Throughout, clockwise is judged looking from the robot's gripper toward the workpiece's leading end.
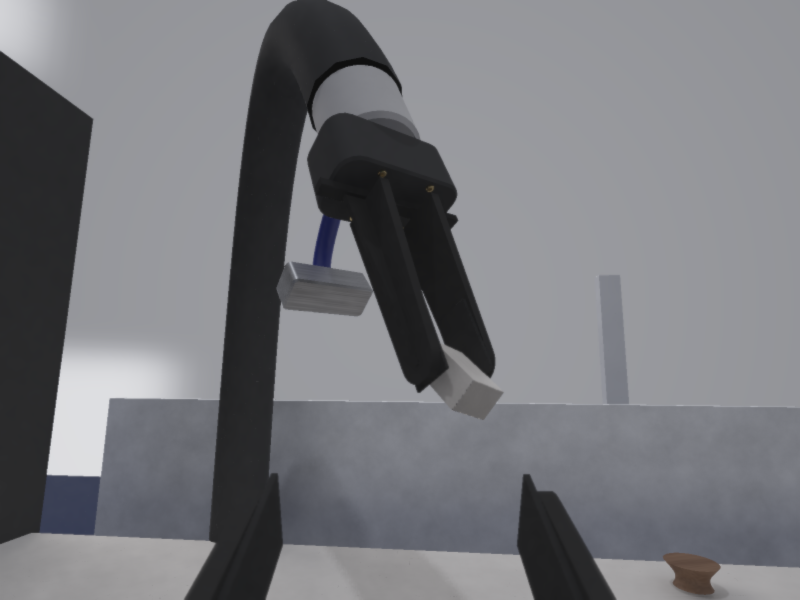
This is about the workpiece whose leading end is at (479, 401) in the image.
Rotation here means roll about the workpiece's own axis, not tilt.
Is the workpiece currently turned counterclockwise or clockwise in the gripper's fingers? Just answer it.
counterclockwise

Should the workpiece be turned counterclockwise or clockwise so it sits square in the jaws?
clockwise
